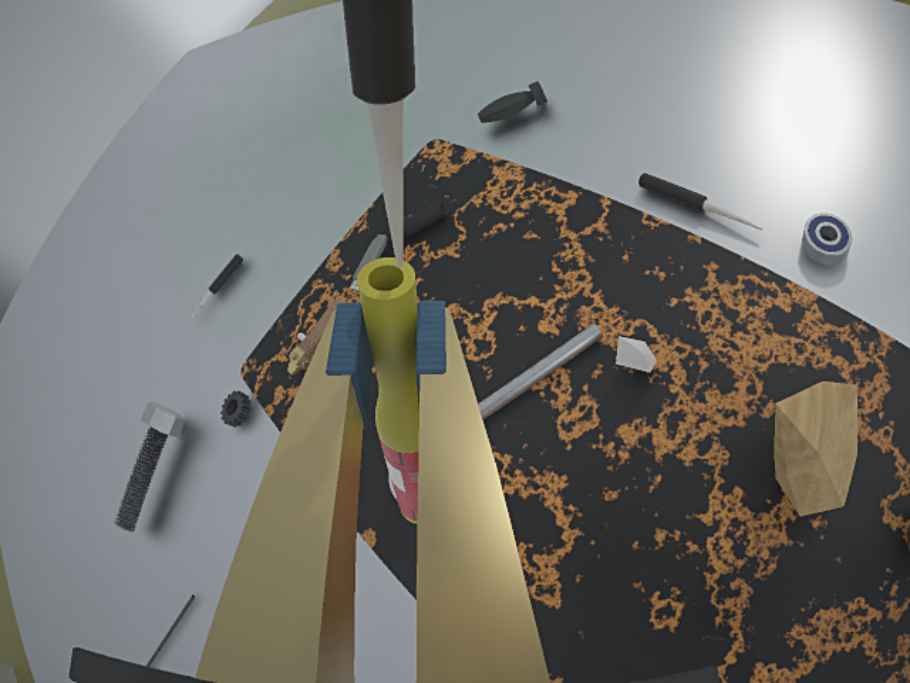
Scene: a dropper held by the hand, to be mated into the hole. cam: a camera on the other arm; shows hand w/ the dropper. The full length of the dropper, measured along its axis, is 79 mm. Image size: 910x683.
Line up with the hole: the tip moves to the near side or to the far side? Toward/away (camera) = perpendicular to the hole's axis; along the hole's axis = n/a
near side

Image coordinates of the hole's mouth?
(385,277)

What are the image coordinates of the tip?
(400,265)

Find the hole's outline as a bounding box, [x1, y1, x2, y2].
[367, 265, 403, 291]

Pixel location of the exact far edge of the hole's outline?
(384,265)

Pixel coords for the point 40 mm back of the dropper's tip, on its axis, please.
(382,69)

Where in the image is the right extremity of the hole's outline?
(403,275)

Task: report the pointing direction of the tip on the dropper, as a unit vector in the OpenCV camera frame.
[-0.01, 0.60, 0.80]

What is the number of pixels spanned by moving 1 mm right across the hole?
5.2

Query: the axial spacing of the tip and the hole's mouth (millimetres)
1 mm

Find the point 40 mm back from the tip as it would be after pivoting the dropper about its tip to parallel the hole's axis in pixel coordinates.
(382,69)

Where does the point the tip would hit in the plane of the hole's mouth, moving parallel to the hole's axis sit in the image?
(400,269)
